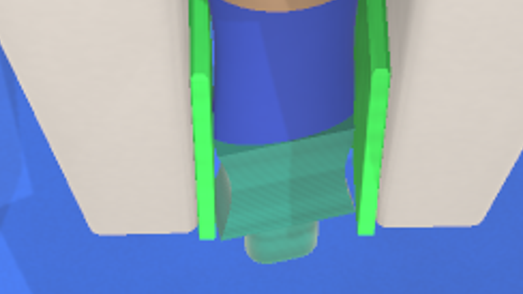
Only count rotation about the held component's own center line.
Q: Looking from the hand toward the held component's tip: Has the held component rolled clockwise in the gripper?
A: no
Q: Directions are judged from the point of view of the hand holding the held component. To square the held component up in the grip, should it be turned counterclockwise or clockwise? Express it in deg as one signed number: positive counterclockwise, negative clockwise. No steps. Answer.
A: -12
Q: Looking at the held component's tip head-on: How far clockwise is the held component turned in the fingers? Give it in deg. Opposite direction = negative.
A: 12
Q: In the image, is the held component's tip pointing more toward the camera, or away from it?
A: away
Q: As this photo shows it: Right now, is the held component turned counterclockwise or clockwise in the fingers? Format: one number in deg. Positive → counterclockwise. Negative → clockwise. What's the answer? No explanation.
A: 12
